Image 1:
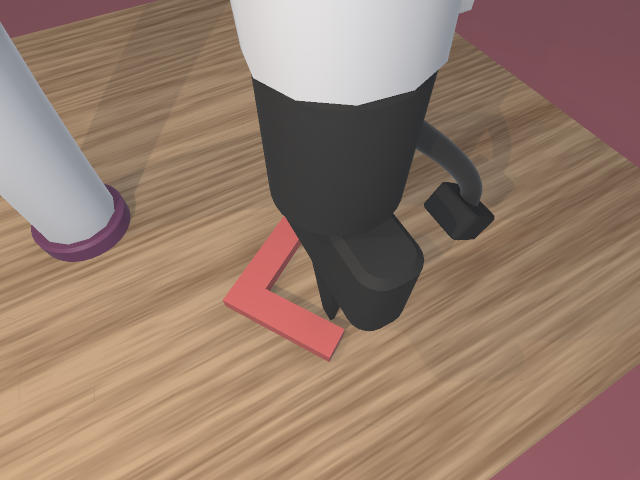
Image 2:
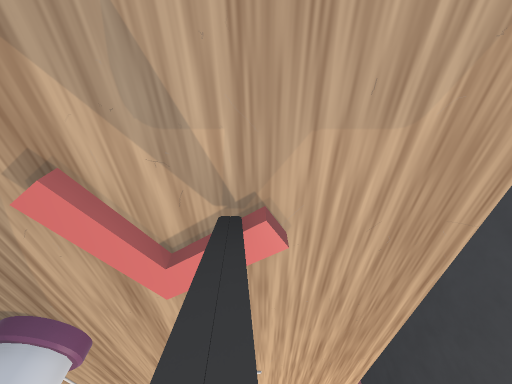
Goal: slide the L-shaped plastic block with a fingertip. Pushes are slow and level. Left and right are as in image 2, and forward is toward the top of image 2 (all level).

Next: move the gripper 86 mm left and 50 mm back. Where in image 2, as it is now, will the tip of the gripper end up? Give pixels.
(118, 270)

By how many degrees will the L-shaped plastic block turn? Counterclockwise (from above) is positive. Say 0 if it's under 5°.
0
